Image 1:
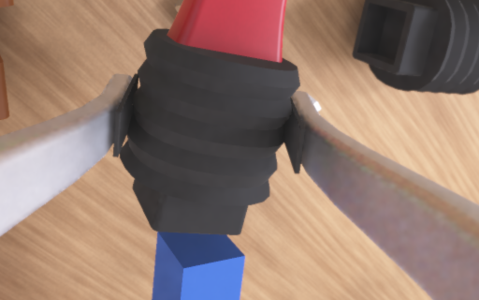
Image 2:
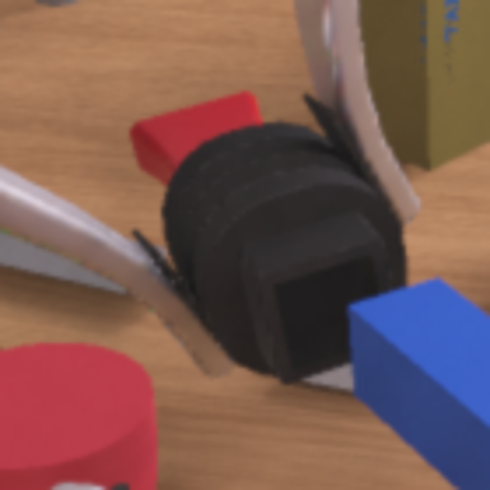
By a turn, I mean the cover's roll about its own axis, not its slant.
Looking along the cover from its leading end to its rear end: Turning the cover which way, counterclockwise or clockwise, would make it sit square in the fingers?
Counterclockwise

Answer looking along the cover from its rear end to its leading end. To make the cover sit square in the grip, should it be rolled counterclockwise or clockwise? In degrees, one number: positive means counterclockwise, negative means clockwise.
-20.1
